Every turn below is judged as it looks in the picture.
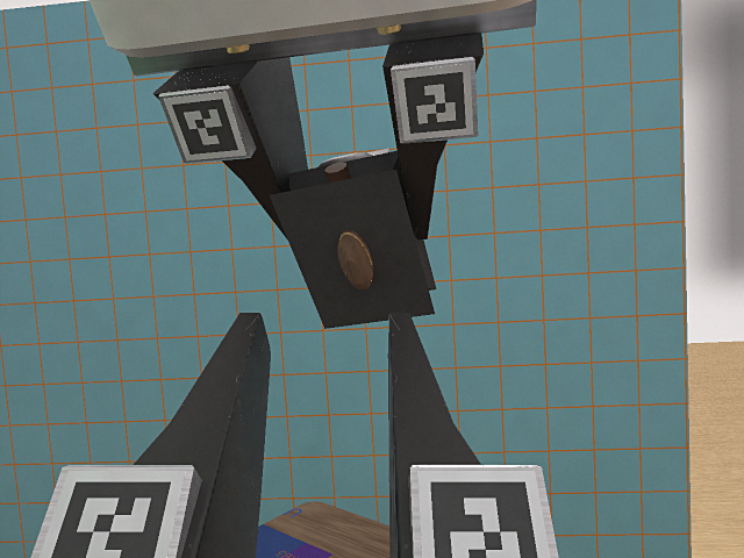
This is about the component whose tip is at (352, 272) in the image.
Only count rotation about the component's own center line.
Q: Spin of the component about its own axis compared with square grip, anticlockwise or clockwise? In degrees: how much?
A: 7° anticlockwise

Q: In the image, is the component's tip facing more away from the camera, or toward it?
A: toward
